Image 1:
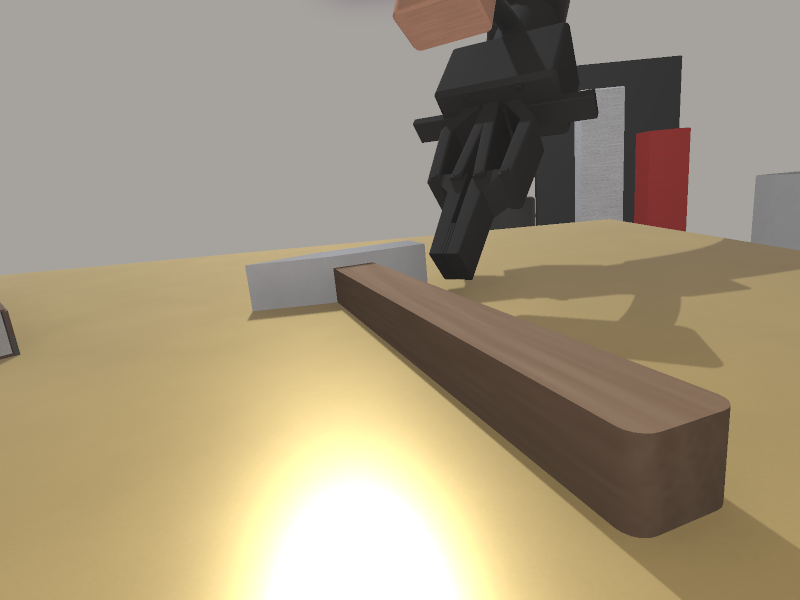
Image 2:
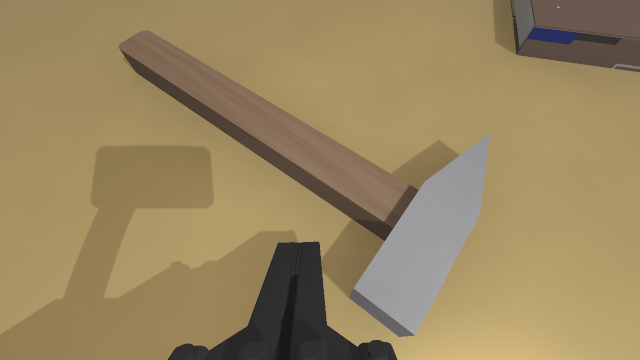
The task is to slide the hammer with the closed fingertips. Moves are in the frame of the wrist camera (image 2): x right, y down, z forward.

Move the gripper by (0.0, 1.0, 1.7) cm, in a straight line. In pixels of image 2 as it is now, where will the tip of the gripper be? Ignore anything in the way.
(303, 277)

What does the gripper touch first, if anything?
The table
